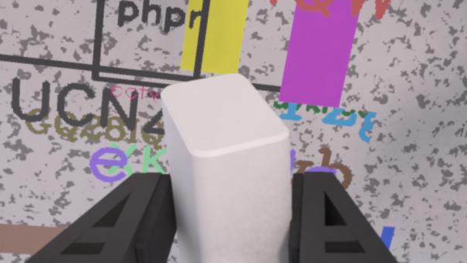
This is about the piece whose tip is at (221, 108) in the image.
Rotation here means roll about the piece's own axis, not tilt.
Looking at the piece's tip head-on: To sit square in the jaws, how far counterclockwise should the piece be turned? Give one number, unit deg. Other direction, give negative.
-24
